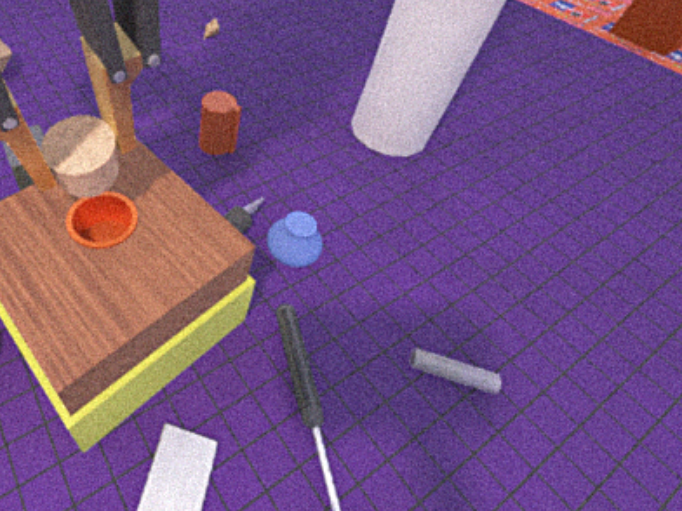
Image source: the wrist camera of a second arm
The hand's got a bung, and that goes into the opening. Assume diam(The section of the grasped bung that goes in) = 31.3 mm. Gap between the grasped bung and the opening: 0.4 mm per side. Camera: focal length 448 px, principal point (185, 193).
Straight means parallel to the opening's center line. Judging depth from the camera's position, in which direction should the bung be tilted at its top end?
Away from the camera's position
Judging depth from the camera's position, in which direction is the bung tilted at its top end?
Toward the camera's position
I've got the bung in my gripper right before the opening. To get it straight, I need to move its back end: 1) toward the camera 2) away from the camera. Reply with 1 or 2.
2
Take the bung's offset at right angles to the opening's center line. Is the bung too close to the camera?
No.
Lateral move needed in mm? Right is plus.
2 mm
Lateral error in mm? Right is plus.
-2 mm
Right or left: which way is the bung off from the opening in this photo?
It's off to the left.
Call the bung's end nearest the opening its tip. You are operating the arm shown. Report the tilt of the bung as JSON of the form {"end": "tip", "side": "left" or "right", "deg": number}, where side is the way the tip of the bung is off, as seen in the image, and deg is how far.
{"end": "tip", "side": "right", "deg": 5}
